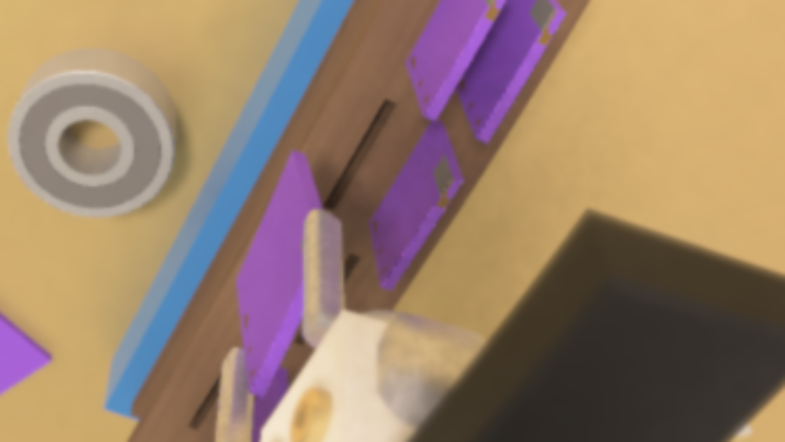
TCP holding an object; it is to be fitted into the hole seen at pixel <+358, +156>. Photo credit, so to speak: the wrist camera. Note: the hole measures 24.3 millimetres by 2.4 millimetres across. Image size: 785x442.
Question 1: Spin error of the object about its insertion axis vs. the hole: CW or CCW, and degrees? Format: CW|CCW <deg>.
CCW 3

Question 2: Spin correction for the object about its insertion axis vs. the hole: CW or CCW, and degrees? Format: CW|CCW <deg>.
CW 3

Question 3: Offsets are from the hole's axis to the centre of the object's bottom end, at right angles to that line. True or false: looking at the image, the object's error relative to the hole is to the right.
False

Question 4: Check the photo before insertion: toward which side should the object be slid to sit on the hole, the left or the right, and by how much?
The right, 16 mm

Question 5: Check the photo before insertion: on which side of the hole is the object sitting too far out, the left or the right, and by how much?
The left, 16 mm

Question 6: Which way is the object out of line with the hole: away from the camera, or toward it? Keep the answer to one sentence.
It is out of line toward the camera.

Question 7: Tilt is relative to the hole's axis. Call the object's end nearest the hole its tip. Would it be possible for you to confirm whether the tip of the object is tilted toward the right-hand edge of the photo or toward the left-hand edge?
It is tilted toward the left-hand edge.

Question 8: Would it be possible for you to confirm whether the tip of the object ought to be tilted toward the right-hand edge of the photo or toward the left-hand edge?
It ought to be tilted toward the right-hand edge.

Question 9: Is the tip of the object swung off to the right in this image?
No.

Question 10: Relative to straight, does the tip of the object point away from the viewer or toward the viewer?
away

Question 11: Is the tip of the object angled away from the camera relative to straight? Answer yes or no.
yes
